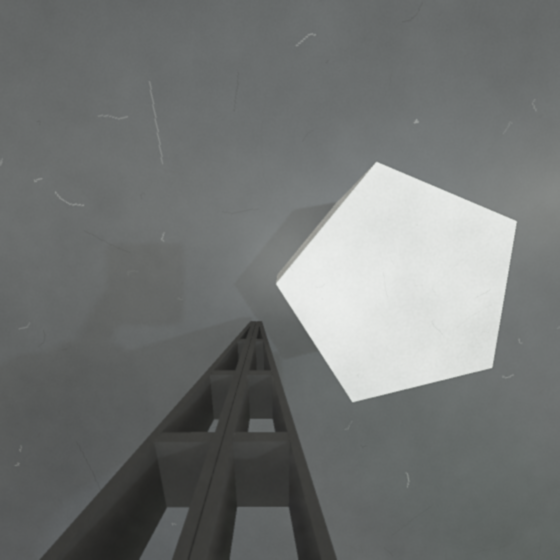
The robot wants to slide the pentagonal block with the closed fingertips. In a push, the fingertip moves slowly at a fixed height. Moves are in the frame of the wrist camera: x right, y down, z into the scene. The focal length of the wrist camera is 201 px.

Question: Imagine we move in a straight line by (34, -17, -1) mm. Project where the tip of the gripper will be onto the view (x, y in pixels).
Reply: (322, 300)

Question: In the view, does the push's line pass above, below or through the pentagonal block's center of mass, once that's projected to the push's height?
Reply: Through it

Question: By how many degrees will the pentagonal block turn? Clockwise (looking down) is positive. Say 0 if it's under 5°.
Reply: 0

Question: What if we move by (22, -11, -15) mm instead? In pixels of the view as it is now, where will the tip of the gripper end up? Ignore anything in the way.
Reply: (302, 316)

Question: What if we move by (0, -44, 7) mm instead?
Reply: (258, 249)
